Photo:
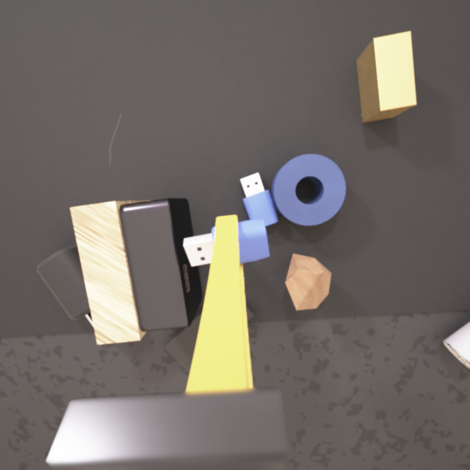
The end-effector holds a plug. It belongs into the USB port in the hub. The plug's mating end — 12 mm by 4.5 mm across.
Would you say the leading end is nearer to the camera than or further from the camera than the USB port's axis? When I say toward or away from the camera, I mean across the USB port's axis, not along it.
nearer
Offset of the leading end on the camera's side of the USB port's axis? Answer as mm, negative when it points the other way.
23.5
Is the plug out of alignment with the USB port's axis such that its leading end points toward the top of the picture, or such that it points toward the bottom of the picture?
down
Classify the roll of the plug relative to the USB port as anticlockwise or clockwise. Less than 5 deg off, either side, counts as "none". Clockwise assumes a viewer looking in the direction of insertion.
anticlockwise
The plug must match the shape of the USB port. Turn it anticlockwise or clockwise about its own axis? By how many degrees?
clockwise, 32 deg
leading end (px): (187, 252)
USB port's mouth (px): (186, 277)
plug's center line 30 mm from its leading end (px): (260, 239)
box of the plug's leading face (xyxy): [183, 238, 191, 266]
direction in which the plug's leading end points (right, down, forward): [-0.98, 0.18, 0.08]
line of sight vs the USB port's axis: 76 deg
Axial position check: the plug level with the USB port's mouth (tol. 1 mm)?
no
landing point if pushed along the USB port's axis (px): (170, 254)
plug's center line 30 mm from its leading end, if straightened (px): (261, 243)
